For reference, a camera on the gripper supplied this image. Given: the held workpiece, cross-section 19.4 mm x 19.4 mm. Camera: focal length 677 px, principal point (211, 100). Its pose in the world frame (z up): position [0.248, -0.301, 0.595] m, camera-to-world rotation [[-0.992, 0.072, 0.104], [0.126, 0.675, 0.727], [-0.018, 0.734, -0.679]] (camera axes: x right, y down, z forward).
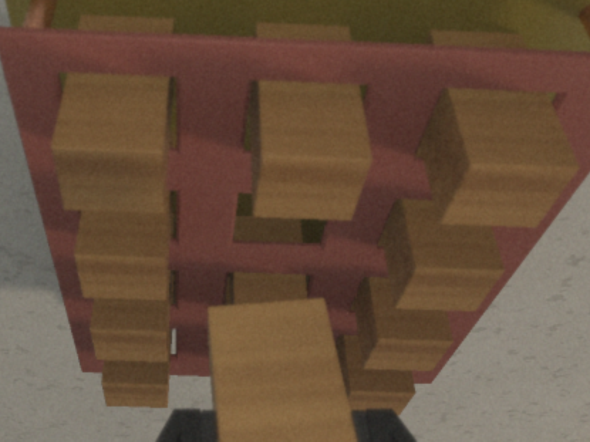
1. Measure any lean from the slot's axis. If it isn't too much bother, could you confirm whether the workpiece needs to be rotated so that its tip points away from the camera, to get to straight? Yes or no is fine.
No
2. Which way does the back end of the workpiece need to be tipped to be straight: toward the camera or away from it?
The back end needs to be tipped away from the camera.
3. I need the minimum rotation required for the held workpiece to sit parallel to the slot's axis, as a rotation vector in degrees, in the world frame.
[-4, 6, 0]
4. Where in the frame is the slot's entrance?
(281, 223)
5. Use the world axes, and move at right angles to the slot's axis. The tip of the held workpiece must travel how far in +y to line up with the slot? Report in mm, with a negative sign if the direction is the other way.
26
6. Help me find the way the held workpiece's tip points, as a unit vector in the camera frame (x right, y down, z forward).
[-0.08, -0.68, 0.73]
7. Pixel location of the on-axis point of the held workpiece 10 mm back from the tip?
(271, 386)
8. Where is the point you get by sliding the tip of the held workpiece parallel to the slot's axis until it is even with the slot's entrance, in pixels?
(257, 159)
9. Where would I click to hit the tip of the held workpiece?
(263, 330)
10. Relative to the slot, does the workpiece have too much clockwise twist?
No.
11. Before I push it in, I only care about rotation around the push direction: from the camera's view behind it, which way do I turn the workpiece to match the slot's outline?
Clockwise
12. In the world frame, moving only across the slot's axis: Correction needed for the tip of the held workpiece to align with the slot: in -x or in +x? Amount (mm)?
4 mm -x
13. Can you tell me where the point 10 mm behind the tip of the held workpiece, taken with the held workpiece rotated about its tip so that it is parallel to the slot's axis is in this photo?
(265, 388)
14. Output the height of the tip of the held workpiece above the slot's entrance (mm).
38
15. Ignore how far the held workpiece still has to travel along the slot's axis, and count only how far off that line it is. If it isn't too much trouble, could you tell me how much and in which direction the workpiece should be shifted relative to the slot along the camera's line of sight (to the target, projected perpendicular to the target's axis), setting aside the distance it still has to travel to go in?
26 mm away from the camera
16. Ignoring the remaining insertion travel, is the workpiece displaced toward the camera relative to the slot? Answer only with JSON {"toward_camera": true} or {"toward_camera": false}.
{"toward_camera": true}
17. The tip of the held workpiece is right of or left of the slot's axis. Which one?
Left
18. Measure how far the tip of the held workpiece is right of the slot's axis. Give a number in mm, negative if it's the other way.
-5
